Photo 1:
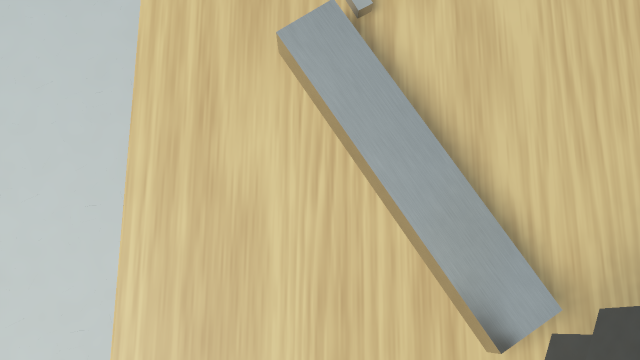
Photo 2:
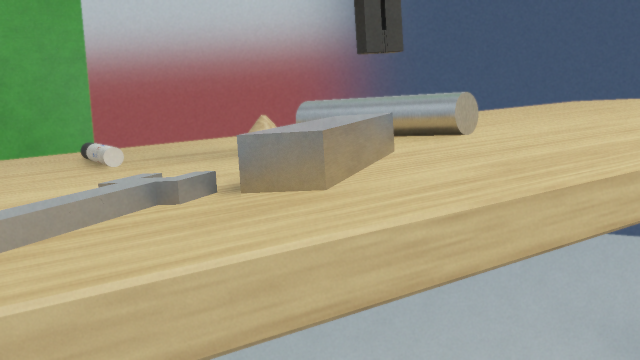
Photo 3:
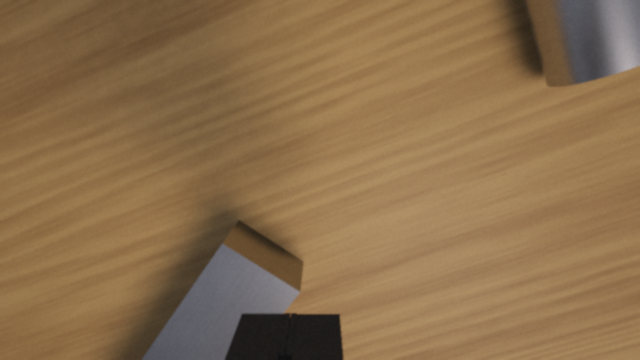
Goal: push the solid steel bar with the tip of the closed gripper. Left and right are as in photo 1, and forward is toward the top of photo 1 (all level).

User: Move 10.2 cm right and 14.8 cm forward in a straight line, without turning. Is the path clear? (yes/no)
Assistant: yes
